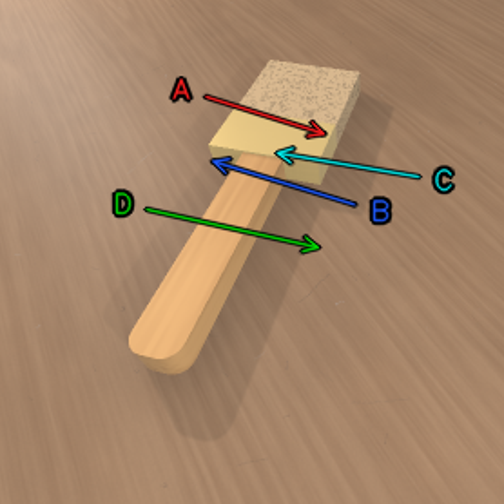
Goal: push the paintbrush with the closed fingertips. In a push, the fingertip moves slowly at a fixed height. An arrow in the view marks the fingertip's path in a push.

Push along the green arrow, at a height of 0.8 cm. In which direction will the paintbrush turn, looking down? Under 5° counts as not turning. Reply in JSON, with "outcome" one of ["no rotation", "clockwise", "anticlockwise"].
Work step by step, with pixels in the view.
The push goes from (146, 209) to (317, 247).
In the view, it goes mostly right.
The center of mass is at (270, 155).
The push's line passes below the center of mass.
Pushing right, below the center of mass, turns it counterclockwise.
Answer: {"outcome": "anticlockwise"}
